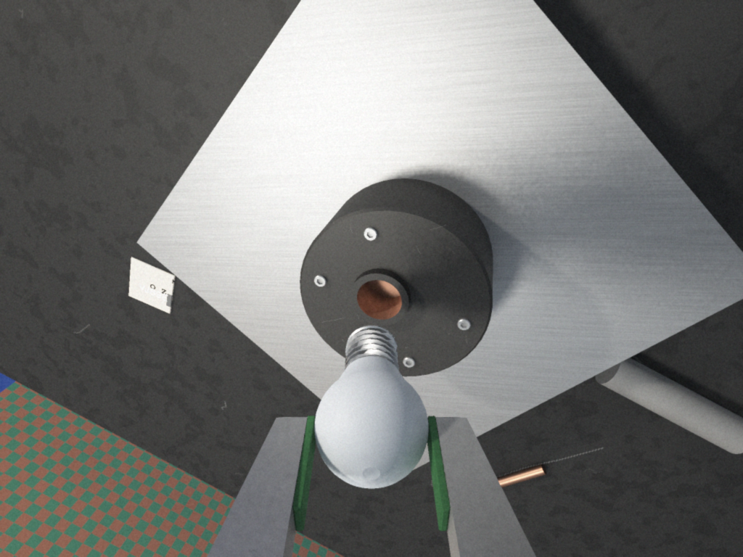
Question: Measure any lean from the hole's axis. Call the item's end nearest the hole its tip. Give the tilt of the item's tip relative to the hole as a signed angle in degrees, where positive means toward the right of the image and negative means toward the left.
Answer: -12°
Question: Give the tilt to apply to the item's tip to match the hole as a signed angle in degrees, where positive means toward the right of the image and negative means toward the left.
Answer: +12°
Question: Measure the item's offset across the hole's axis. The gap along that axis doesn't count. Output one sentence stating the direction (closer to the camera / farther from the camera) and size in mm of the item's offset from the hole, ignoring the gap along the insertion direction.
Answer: The item is 1 mm closer to the camera.
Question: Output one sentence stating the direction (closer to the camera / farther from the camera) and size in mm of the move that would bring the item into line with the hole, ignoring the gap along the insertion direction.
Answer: Move it 1 mm farther from the camera.
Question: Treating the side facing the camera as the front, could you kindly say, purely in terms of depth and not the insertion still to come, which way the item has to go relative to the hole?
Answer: Toward the back
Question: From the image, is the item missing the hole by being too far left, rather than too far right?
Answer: No
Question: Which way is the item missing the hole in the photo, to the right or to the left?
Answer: It's missing it to the right.
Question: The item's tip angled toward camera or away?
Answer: away
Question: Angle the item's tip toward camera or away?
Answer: toward
